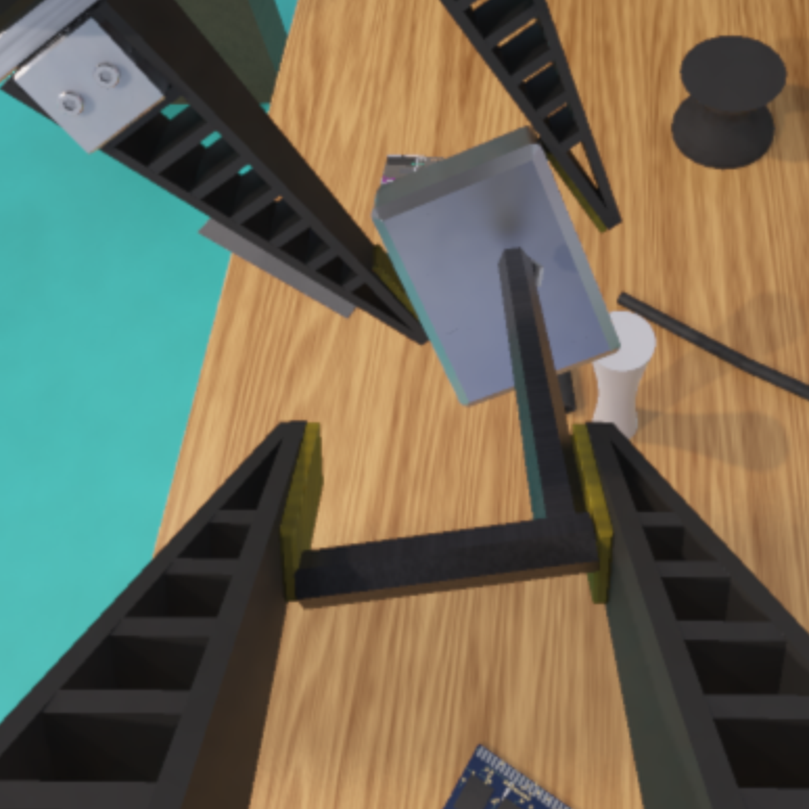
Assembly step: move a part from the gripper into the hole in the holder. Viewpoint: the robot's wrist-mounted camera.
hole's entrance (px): (525, 274)
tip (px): (514, 260)
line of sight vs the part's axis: 22 deg
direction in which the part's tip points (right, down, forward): [0.02, -0.35, 0.93]
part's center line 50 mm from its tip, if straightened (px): (540, 406)
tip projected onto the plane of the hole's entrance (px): (511, 245)
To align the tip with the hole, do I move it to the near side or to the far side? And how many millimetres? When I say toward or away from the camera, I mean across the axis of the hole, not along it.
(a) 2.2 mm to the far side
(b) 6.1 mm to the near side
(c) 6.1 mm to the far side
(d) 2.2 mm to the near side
c
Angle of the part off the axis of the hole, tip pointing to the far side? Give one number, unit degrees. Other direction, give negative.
0
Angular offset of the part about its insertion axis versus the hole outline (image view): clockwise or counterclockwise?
clockwise
